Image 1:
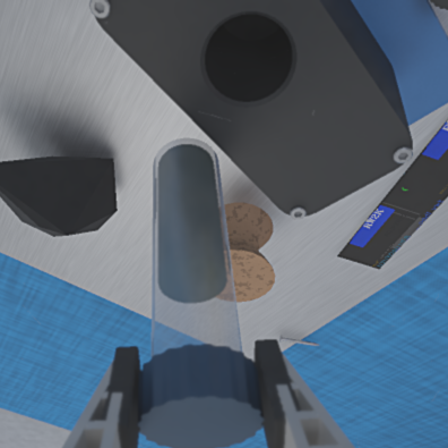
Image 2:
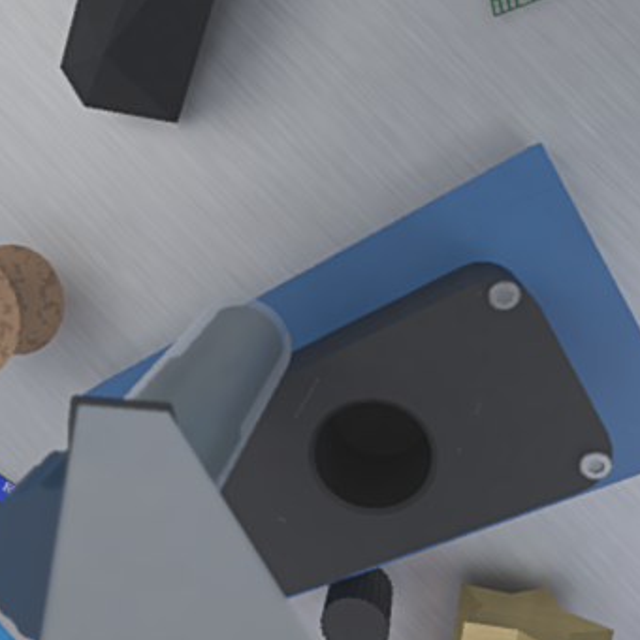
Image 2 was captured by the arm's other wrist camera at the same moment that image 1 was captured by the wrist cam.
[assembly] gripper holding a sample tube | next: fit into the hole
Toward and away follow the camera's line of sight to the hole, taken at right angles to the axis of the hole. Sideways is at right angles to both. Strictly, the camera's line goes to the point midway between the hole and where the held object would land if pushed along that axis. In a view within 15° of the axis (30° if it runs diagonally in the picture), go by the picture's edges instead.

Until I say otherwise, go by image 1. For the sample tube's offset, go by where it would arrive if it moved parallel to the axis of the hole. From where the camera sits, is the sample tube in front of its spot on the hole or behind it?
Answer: behind

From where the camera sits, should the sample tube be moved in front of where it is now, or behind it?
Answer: in front

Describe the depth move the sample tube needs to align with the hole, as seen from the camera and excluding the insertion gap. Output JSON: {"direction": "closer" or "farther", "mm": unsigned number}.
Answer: {"direction": "closer", "mm": 41.7}

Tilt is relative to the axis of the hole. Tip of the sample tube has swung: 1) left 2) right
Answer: 1

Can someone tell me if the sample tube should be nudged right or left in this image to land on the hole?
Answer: It should be nudged right.
